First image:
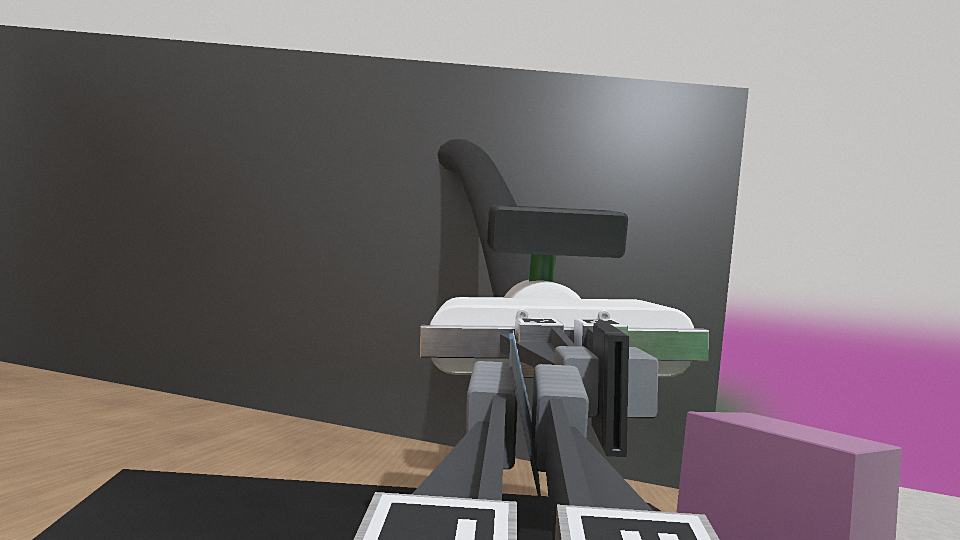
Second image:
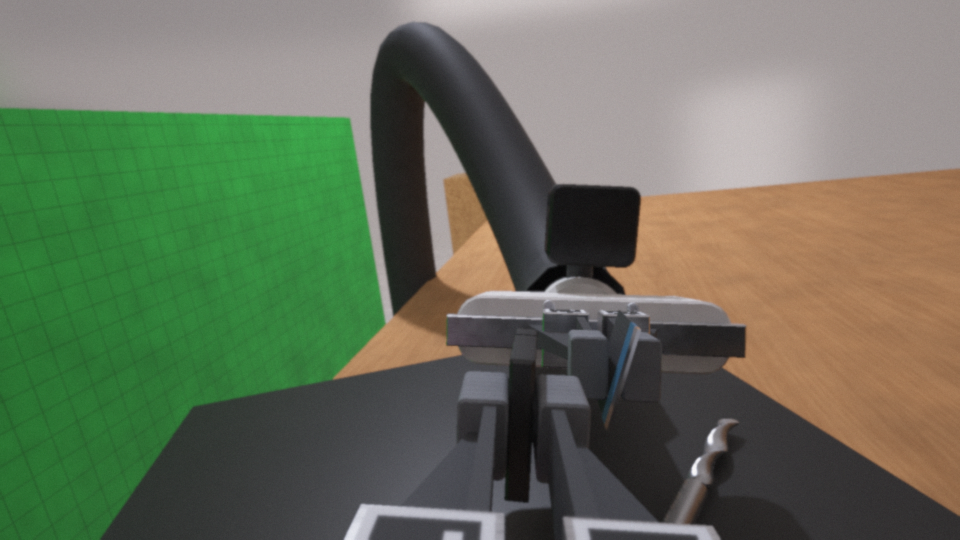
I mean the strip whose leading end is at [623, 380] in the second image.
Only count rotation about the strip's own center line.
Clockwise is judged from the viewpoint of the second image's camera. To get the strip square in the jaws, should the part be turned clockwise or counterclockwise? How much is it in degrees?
Counterclockwise, 14.5°
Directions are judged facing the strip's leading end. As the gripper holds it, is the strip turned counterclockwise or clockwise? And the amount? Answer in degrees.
Clockwise, 14.5°
